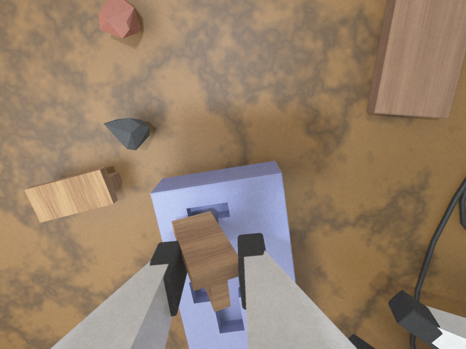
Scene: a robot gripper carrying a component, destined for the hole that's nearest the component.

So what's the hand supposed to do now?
Swing the component's back end 21° to the left, pivoting on its tip. Turn it 3° anticlockwise, as seen from its back end. Shift the component 6.9 mm to the right and 3.7 mm nearer to the camera. Then slide it straight in.
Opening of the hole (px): [210, 224]
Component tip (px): [194, 232]
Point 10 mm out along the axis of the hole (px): [208, 233]
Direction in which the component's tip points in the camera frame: [-0.34, -0.34, 0.88]
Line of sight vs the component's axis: 33°
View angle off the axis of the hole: 25°
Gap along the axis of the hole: 5.4 mm
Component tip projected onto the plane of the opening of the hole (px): [195, 228]
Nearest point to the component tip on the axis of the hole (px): [209, 229]
